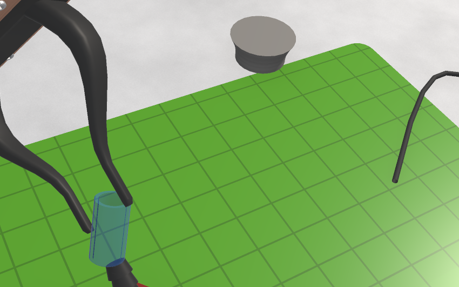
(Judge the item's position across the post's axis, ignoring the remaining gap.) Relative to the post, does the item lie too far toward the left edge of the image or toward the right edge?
It lies too far toward the left edge.
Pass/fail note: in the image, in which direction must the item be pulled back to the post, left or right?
Right
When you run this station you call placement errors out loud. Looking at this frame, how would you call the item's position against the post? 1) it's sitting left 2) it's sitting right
1
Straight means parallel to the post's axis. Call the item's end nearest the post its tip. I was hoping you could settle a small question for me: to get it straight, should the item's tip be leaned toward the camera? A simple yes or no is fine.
Yes
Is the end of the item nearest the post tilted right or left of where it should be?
left
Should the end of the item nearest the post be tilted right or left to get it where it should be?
right
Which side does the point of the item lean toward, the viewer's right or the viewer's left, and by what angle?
The viewer's left, 24°
